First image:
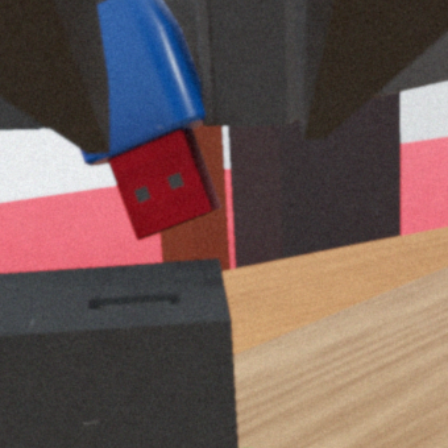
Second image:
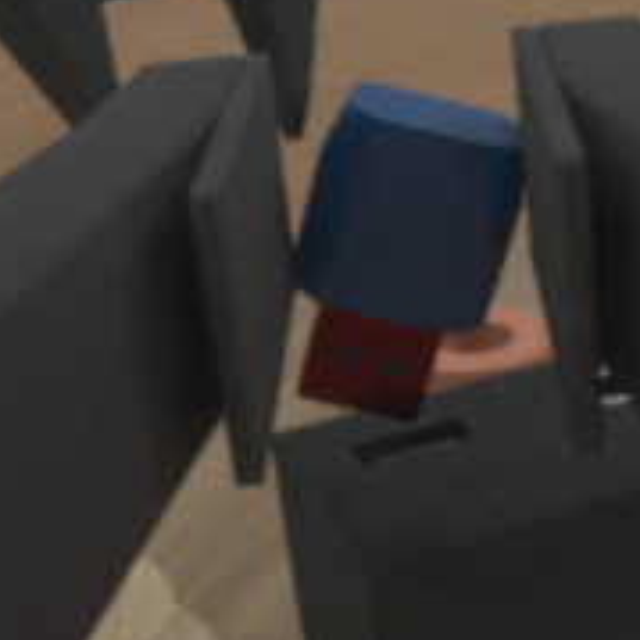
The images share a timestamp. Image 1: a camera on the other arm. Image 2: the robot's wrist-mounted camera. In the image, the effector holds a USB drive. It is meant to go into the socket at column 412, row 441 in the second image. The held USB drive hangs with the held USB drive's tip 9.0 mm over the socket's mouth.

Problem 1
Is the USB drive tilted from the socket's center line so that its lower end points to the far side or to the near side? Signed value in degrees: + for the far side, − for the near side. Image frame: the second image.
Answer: 8
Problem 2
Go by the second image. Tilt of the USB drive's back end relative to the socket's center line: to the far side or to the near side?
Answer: Near side
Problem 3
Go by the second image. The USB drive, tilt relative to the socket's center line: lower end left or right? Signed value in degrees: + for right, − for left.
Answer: -20
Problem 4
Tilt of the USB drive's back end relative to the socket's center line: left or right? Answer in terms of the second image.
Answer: Right
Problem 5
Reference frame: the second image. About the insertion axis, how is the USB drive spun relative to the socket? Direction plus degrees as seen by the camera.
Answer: CW 21°
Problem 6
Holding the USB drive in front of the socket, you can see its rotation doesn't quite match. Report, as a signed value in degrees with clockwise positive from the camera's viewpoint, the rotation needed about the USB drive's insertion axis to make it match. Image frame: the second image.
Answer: -21 degrees
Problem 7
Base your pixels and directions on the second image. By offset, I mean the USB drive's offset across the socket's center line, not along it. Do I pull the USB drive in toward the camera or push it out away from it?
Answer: Push it out away from the camera, 7 mm.
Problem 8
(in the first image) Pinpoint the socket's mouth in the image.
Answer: x=134, y=301
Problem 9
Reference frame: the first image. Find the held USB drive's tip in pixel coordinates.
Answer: x=179, y=225
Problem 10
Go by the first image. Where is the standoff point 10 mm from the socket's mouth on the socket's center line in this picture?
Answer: x=128, y=229
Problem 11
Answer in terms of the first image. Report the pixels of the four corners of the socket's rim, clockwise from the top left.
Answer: x=89, y=299, x=180, y=293, x=180, y=303, x=86, y=309
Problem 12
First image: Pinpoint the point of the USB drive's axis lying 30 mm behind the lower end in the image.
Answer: x=103, y=19
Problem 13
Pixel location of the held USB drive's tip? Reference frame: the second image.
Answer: x=356, y=399
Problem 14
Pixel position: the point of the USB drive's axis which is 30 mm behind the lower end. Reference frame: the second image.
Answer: x=436, y=124
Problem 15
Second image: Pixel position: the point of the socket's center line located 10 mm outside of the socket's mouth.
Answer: x=402, y=354
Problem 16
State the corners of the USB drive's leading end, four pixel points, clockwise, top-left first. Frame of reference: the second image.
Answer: x=298, y=373, x=416, y=400, x=416, y=425, x=294, y=398
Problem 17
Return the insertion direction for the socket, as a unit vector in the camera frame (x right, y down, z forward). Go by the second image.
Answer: [0.10, 0.96, 0.25]
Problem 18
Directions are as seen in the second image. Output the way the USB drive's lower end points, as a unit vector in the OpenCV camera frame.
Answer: [-0.25, 0.90, 0.35]
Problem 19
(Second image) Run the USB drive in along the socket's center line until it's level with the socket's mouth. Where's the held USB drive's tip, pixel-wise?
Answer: x=367, y=479
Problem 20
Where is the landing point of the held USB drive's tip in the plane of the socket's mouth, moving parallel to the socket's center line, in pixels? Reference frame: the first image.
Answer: x=184, y=287
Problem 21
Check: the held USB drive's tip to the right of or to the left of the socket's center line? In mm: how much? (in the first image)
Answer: Right, 7 mm
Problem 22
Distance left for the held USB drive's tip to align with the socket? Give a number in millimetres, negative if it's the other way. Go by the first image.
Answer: 7
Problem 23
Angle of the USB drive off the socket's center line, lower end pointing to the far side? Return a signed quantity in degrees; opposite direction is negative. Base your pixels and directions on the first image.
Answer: -15
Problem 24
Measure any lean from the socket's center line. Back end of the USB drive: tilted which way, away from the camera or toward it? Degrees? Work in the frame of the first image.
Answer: Away from the camera, 15°
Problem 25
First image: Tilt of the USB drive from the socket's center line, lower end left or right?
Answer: Right
